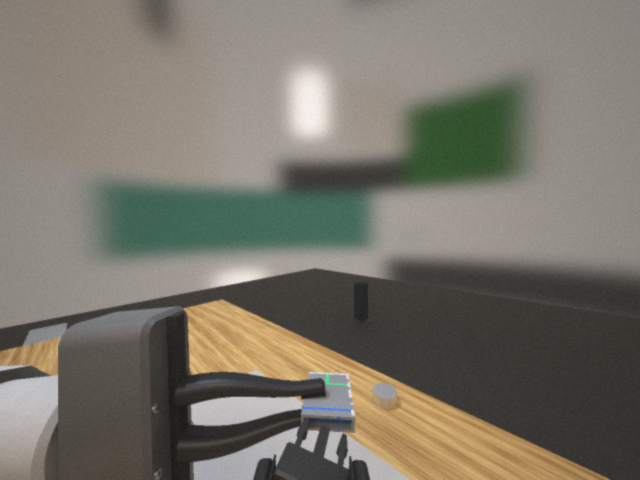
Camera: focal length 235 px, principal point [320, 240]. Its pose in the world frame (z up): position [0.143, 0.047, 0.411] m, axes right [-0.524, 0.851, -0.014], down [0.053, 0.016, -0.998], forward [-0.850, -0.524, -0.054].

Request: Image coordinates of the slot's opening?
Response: [327, 423]
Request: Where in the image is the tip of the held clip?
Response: [324, 429]
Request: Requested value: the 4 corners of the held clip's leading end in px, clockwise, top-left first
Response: [305, 417], [347, 434], [345, 443], [303, 425]
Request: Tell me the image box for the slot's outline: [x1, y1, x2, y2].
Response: [303, 417, 352, 429]
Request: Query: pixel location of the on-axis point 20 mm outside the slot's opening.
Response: [327, 453]
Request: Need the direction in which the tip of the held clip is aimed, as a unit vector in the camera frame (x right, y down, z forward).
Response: [0.19, 0.14, 0.97]
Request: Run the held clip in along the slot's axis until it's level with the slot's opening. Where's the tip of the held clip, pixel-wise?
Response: [325, 426]
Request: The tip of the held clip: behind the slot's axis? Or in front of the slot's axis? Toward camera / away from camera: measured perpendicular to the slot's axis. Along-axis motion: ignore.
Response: behind
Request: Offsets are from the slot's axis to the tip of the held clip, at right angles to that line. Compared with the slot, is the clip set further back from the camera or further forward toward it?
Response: Further back
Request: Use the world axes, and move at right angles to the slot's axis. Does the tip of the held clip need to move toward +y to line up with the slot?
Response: yes
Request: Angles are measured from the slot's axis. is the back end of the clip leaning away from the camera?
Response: no
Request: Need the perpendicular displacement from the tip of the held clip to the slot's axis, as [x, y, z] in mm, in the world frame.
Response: [-0.9, 1.3, 1.3]
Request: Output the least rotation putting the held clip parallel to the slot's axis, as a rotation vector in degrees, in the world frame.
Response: [-3, 3, 8]
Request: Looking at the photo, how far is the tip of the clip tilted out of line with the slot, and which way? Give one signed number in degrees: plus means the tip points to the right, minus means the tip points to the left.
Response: 9°
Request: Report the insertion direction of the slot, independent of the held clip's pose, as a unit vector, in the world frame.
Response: [-0.86, -0.48, -0.13]
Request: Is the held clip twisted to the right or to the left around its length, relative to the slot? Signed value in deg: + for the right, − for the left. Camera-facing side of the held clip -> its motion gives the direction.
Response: 14
